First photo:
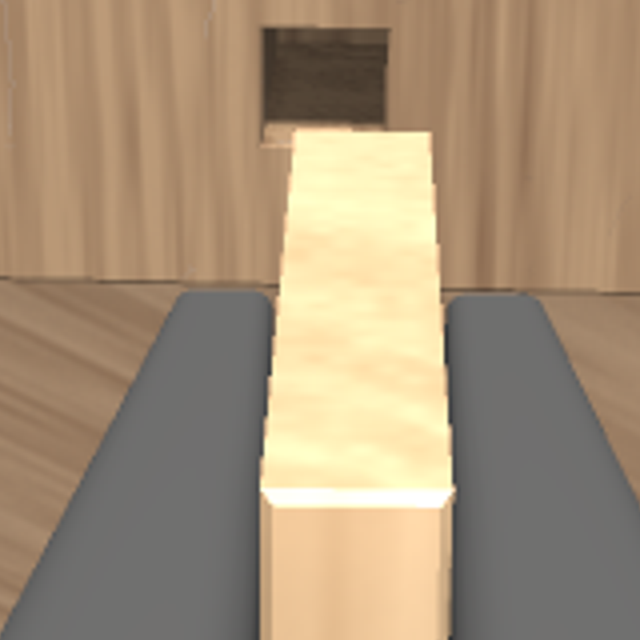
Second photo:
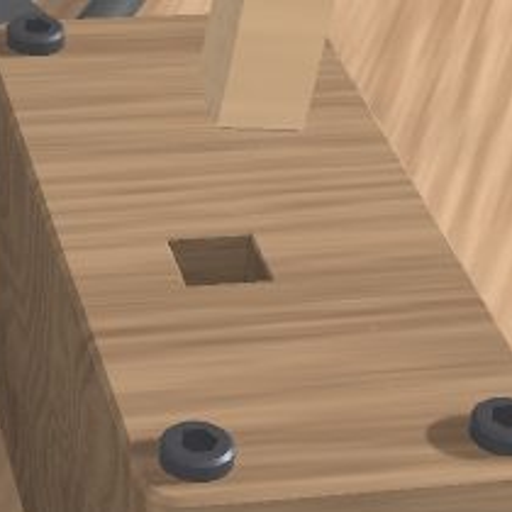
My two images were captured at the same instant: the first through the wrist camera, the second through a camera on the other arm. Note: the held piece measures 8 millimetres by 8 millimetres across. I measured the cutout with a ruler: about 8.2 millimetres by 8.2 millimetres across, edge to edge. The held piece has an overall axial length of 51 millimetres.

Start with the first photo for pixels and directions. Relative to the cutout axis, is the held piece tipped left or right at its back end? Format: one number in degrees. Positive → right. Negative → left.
1
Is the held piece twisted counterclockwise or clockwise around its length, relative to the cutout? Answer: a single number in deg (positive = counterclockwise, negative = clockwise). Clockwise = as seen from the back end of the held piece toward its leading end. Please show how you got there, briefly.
Across its leading end, its midline runs from (303,191) to (419,193)
Matched to the cutout, that would run from (303,191) to (419,193)
So it's rolled about 0°
Answer: 0
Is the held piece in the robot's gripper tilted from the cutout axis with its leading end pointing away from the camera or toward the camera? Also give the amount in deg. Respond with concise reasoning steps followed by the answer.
If it were straight, the held piece would be seen about 24° from end-on
It's seen about 19° from end-on
Its back end leans 24 - 19 = 5° toward the camera, so its leading end points away from the camera
Answer: away, 5 degrees
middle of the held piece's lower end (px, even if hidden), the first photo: (361,192)
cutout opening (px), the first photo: (324,89)
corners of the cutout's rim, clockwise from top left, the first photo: (262,29), (387,32), (385,147), (262,144)
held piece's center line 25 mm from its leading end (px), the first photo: (359,348)
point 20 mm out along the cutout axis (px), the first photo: (311,214)
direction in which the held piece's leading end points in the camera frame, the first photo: [-0.01, -0.35, 0.94]
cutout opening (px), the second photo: (218,258)
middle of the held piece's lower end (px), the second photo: (247,110)
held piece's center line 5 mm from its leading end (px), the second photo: (259,59)
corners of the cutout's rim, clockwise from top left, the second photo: (166,238), (249,233), (271,279), (186,285)
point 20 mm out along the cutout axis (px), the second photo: (239,67)
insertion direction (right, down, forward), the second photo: [-0.06, 0.76, 0.65]
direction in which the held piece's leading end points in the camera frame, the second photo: [-0.16, 0.75, 0.64]
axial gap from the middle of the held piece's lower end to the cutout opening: 17.3 mm
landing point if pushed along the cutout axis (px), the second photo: (229,275)
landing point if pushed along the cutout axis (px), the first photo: (367,85)
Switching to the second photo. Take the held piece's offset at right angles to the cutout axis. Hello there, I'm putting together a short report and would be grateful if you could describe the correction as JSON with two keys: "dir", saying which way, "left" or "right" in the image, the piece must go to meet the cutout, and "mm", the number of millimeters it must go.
{"dir": "left", "mm": 1.2}
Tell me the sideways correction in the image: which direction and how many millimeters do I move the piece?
Left, 1.2 mm
